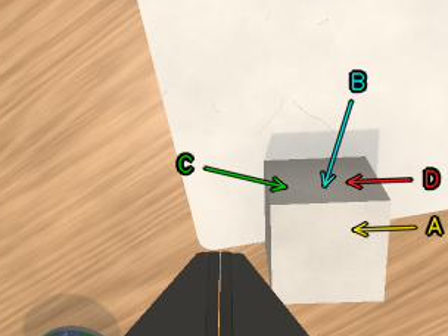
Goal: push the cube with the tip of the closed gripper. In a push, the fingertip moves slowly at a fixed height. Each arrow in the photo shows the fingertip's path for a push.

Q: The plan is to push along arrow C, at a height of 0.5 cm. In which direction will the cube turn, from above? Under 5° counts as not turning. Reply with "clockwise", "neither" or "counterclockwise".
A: clockwise
